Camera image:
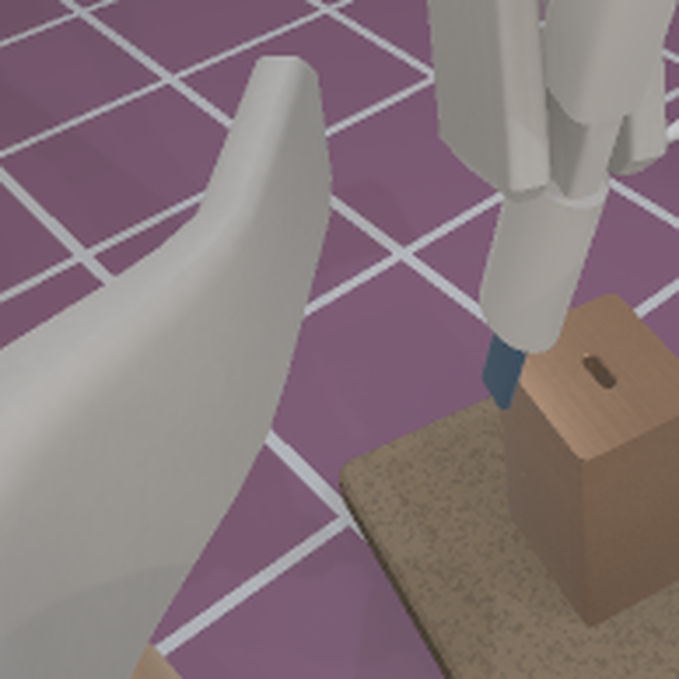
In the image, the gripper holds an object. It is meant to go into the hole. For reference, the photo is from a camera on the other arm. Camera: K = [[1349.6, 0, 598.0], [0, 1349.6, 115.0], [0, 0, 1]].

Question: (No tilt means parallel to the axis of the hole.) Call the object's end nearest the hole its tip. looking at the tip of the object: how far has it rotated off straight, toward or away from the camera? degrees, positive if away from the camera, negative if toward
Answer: +13°
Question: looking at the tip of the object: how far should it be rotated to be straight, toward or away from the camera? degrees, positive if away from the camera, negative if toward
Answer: -13°
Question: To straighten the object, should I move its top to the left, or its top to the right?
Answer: Top to the left
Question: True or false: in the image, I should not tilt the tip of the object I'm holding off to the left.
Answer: True
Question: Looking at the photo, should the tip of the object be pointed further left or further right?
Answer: It should be pointed further right.
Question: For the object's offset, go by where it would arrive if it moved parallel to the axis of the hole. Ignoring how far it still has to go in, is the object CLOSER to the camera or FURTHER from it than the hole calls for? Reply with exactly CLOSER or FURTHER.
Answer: CLOSER
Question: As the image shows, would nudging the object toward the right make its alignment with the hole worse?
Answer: No
